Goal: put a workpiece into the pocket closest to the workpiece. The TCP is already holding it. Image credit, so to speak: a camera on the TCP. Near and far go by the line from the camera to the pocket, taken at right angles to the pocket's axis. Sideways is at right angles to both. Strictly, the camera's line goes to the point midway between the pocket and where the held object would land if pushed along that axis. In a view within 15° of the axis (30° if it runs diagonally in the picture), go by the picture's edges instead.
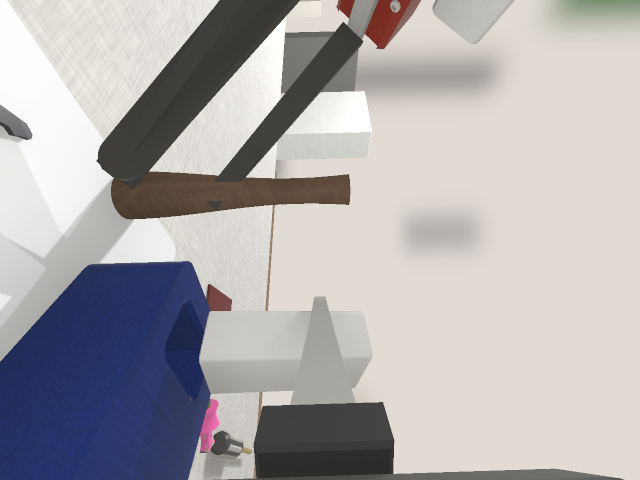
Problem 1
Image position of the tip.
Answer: (210, 353)

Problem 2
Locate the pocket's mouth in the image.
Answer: (191, 350)

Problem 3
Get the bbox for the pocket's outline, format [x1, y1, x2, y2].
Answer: [165, 299, 210, 399]

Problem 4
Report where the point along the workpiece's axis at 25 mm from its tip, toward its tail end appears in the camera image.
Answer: (262, 352)

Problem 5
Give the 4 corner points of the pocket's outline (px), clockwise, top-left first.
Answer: (187, 299), (210, 350), (195, 399), (165, 351)

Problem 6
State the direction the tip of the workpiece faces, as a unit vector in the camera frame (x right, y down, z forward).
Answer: [-0.99, -0.04, -0.15]

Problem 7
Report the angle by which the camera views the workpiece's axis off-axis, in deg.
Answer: 79

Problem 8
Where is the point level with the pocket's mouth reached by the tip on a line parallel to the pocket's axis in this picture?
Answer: (193, 354)

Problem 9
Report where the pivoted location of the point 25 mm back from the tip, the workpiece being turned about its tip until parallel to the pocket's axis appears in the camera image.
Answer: (261, 352)

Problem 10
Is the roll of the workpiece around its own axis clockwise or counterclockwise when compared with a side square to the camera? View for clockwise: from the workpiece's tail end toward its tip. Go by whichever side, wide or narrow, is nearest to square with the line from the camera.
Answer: Clockwise

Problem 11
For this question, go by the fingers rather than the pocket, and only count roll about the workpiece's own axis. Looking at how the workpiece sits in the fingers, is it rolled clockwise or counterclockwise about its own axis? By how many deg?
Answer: 32° counterclockwise

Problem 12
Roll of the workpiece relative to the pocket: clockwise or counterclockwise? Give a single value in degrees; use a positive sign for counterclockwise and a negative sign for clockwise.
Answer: 6

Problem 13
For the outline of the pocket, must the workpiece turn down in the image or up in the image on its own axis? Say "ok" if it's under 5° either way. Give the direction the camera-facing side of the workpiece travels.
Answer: Up

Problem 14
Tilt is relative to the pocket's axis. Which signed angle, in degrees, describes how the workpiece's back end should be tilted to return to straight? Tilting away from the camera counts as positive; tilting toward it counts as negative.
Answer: -9°

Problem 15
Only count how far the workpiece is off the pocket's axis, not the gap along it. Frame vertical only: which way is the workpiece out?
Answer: Toward the bottom

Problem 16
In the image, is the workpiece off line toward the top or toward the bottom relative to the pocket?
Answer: Toward the bottom

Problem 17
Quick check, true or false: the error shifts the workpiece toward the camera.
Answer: False
